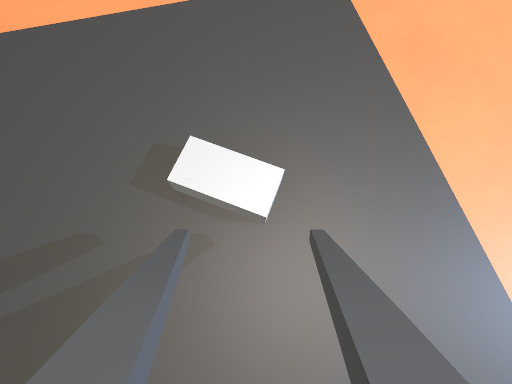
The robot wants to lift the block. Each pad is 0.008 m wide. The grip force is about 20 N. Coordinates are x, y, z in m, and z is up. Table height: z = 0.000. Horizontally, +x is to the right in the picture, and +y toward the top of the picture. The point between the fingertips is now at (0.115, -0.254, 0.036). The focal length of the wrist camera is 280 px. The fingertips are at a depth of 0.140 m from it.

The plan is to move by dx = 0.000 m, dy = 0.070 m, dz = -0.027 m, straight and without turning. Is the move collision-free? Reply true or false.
false

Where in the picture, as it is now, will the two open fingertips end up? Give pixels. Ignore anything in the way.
(205, 137) and (294, 137)

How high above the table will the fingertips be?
0.010 m

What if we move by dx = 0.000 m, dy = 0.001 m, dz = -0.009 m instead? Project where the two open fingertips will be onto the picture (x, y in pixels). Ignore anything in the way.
(193, 236) and (306, 236)

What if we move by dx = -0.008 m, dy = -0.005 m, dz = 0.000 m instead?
(171, 243) and (293, 244)

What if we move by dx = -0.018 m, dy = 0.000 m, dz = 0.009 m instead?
(145, 230) and (274, 230)

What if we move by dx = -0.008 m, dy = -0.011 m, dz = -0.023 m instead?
(182, 261) and (289, 261)

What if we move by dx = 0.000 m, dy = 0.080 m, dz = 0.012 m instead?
(196, 85) and (305, 86)

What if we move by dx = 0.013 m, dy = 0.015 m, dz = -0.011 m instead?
(218, 211) and (327, 212)
